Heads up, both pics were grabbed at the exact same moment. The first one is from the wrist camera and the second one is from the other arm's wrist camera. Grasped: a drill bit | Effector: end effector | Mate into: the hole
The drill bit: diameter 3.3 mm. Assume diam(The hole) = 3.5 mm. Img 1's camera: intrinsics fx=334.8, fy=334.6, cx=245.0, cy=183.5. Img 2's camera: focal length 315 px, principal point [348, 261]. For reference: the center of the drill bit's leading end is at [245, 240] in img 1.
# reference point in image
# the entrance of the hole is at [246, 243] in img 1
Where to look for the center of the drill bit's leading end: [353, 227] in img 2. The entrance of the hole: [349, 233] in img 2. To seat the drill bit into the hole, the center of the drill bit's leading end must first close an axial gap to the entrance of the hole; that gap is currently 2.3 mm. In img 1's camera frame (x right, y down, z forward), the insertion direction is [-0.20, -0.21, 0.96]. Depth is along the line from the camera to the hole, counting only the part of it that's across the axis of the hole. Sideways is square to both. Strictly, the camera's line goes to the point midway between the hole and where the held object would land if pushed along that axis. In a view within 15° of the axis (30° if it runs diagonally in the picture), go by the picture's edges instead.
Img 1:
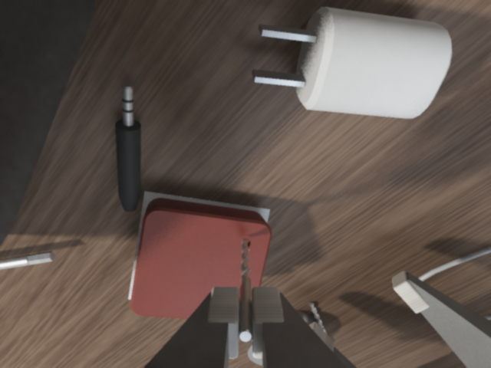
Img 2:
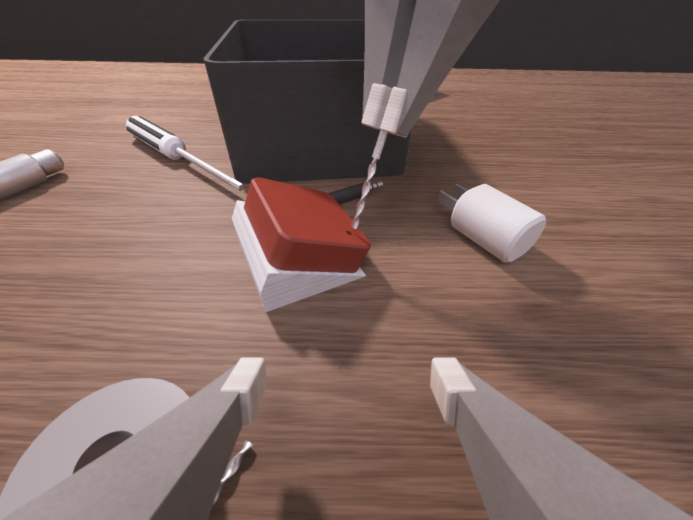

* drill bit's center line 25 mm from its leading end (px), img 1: [245, 270]
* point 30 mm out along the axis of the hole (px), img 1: [265, 279]
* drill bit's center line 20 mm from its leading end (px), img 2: [367, 184]
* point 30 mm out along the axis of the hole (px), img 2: [379, 172]
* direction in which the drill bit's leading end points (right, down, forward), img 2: [-0.28, 0.88, 0.38]
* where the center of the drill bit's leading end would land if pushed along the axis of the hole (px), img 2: [351, 231]
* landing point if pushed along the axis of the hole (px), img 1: [244, 238]

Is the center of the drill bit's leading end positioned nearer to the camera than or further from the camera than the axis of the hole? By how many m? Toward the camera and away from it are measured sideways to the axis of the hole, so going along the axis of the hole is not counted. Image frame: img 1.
0.003 m nearer

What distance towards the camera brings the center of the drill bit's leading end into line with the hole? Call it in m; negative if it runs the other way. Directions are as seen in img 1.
-0.003

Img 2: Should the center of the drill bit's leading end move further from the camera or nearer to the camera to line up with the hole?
nearer

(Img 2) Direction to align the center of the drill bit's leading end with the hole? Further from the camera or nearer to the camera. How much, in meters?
0.003 m nearer

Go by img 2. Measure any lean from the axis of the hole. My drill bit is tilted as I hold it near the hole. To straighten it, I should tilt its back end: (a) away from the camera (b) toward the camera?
b

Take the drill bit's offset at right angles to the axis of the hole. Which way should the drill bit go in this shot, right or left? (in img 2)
It should go left.
